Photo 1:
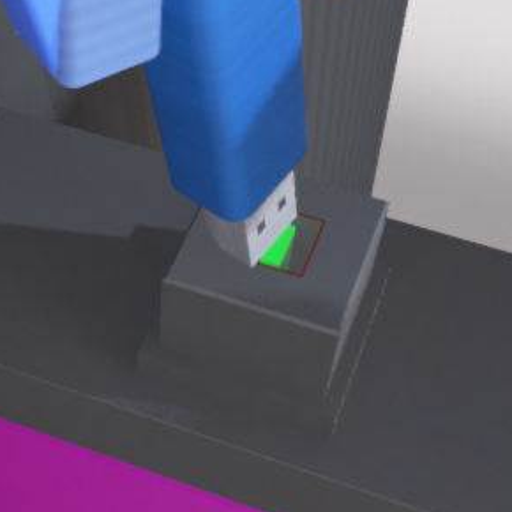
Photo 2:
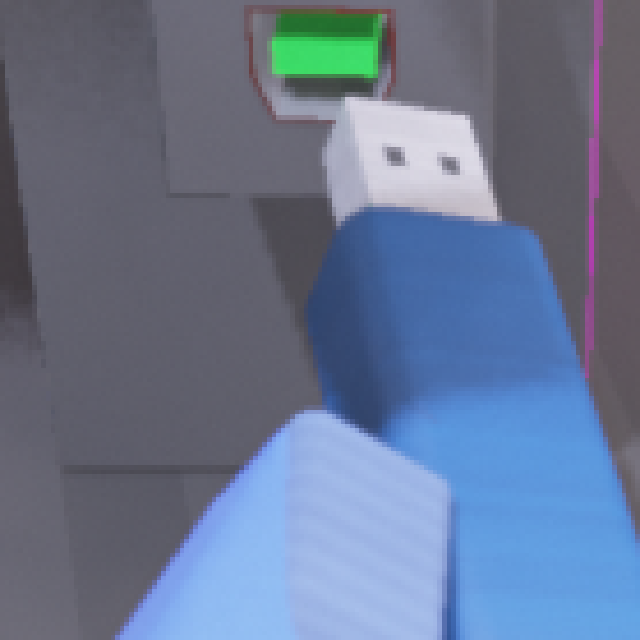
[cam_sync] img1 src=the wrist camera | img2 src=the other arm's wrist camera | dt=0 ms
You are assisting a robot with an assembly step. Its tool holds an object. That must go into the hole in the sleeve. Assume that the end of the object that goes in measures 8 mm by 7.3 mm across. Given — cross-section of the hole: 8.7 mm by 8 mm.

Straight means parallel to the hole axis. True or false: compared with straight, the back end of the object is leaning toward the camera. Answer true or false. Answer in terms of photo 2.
false
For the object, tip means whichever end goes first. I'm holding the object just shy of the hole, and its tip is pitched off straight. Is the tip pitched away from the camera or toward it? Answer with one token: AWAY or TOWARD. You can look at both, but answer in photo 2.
TOWARD
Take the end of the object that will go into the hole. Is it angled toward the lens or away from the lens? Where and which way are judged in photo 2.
Toward the lens
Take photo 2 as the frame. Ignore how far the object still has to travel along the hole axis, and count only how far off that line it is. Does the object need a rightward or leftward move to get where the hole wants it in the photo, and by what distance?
Leftward, 5 mm
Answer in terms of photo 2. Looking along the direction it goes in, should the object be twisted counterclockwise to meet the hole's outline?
Yes.
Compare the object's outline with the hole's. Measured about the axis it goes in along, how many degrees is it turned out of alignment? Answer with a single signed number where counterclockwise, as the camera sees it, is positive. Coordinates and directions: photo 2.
-19.4 degrees
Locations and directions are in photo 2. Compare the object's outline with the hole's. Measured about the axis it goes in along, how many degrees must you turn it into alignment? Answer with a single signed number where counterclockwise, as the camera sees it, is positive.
+19.4 degrees
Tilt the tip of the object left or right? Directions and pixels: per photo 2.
Right
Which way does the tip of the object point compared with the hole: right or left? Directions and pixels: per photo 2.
Left
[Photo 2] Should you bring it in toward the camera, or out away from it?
In toward the camera
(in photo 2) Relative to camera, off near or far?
Far
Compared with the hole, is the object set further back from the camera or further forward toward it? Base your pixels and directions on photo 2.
Further back
